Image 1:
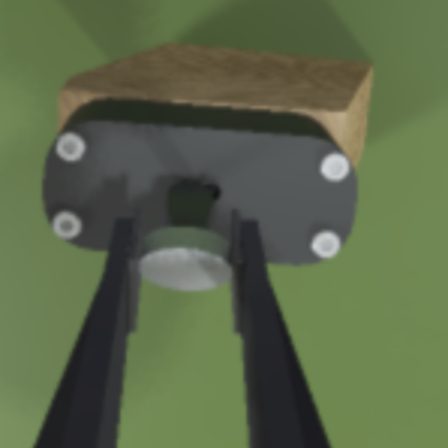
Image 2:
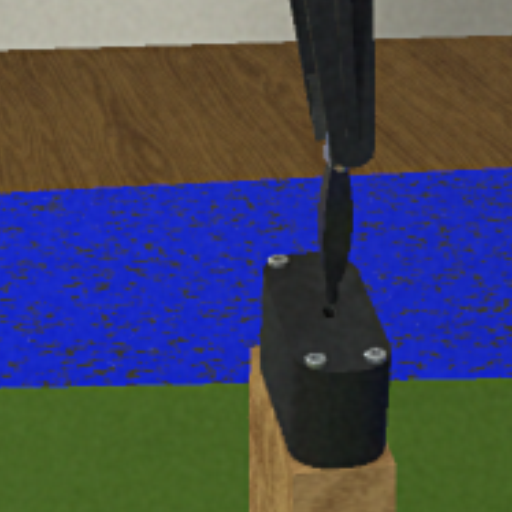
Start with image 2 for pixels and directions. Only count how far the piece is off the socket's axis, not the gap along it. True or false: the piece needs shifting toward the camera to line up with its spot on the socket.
True
